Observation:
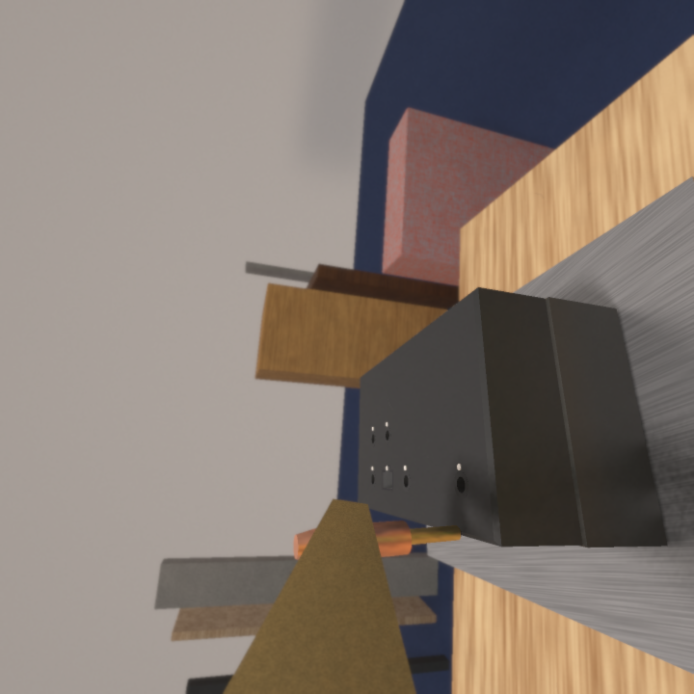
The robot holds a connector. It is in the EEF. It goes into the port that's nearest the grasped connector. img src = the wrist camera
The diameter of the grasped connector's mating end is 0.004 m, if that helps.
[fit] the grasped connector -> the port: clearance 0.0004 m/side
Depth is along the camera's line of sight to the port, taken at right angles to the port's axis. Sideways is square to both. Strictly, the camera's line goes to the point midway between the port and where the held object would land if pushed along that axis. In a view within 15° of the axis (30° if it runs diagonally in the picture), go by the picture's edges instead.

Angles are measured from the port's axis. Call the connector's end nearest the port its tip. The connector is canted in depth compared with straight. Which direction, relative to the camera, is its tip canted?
Away from the camera

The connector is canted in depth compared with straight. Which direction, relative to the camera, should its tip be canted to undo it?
Toward the camera

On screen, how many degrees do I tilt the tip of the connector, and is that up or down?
3°, down

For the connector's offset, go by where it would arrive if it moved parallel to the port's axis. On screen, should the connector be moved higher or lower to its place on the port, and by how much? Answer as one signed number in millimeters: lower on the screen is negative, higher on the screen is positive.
+13 mm

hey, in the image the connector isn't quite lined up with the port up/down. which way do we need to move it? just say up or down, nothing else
up
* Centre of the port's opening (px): [461, 484]
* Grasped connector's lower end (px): [458, 532]
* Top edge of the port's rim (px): [460, 476]
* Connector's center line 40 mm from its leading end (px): [329, 543]
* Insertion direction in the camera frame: [0.96, 0.11, 0.24]
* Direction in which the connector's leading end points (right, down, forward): [0.94, 0.09, 0.33]
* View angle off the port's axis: 59 deg
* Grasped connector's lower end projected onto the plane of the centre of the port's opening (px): [463, 532]
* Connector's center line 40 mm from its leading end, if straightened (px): [326, 533]
